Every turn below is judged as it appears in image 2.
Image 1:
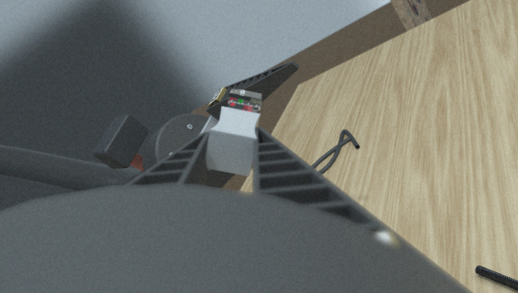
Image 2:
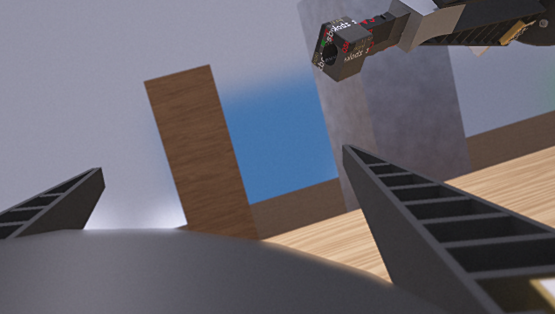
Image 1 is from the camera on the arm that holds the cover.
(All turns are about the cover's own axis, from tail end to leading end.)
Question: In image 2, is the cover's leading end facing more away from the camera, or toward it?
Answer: toward
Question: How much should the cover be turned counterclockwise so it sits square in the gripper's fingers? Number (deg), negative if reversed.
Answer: -16.2
